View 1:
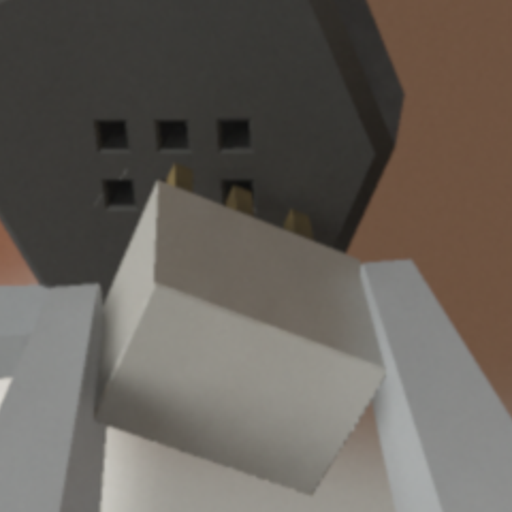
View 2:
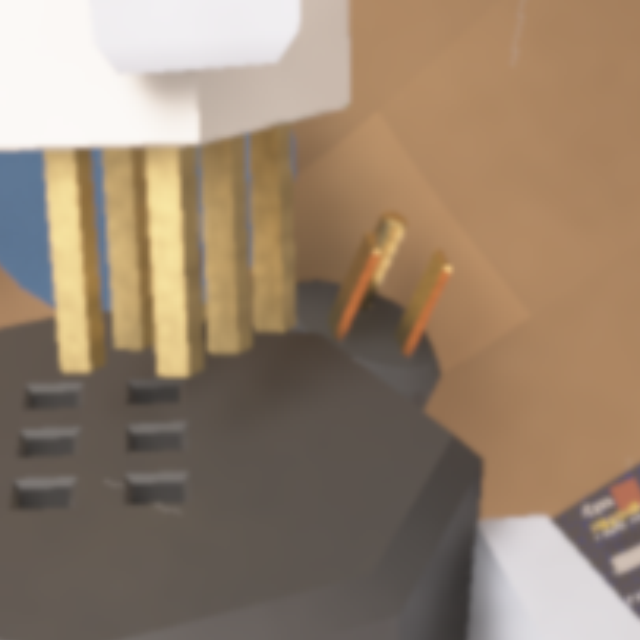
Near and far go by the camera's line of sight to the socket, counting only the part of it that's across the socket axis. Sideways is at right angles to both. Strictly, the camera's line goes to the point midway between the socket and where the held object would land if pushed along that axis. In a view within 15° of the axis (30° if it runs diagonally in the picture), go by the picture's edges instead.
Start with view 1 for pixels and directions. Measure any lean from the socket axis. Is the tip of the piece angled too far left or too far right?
Too far left
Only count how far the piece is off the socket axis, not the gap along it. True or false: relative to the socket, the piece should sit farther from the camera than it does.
False
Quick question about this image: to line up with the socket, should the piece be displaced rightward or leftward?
It should be displaced leftward.
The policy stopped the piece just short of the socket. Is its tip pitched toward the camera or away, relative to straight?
Its tip is pitched away from the camera.
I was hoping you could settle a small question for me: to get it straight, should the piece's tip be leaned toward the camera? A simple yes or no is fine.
Yes
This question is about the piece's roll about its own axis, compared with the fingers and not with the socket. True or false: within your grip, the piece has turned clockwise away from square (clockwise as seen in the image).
True
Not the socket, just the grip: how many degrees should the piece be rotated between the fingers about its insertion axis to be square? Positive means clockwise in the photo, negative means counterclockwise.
-28°
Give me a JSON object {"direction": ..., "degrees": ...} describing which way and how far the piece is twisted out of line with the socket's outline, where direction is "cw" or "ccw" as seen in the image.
{"direction": "cw", "degrees": 28}
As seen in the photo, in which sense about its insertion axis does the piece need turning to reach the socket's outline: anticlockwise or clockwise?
anticlockwise
